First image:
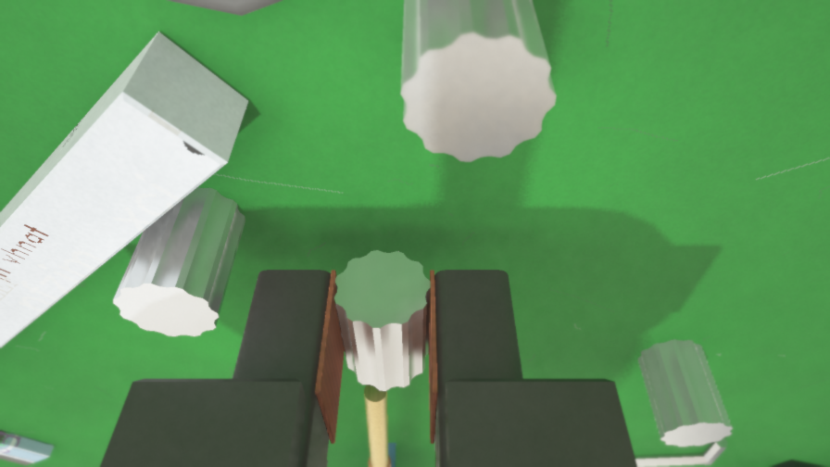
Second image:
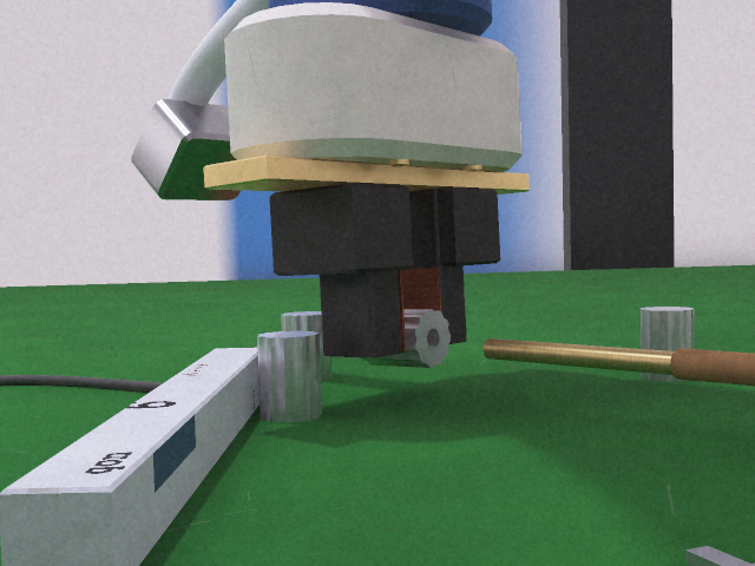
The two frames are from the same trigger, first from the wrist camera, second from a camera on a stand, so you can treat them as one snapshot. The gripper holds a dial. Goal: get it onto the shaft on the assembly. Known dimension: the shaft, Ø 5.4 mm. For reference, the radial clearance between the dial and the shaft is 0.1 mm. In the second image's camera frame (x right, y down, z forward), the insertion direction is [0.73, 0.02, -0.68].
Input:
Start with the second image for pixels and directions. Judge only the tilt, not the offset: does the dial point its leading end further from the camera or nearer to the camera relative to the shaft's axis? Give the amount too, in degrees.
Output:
2° further
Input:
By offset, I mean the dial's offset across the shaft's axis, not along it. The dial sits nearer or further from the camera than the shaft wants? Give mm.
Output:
Further, 3 mm.
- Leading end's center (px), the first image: x=387, y=352
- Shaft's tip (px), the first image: x=375, y=391
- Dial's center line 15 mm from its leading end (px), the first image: x=384, y=310
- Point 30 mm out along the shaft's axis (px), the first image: x=371, y=325
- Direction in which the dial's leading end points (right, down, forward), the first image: [0.00, 0.67, 0.74]
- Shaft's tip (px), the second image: x=489, y=348
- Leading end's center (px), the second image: x=433, y=338
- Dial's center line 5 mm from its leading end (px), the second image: x=419, y=337
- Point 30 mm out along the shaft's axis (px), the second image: x=403, y=341
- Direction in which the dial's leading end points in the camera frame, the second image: [0.76, -0.02, -0.65]
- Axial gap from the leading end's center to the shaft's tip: 21 mm
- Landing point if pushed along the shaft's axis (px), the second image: x=495, y=342
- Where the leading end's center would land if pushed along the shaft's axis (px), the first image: x=388, y=396
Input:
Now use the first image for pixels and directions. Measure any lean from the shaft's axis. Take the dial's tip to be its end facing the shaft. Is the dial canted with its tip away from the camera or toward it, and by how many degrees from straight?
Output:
Tip toward the camera, 2°
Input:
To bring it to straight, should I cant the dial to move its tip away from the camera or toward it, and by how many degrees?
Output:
Tip away from the camera, 2°
